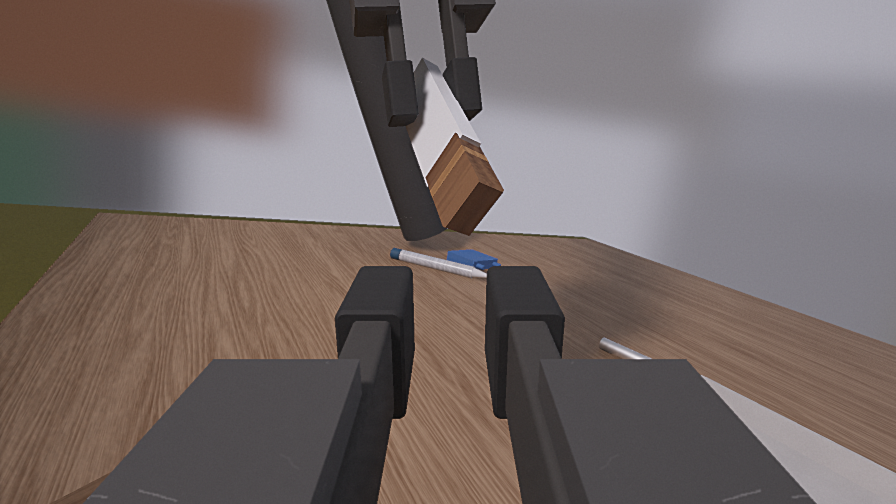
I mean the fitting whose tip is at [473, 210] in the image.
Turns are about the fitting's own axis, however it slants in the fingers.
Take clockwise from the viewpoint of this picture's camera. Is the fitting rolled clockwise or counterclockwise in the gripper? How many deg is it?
Clockwise, 31°
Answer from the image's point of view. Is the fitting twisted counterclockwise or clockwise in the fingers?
Clockwise
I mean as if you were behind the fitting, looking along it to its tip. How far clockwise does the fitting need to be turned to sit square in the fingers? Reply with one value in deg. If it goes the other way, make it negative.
+31
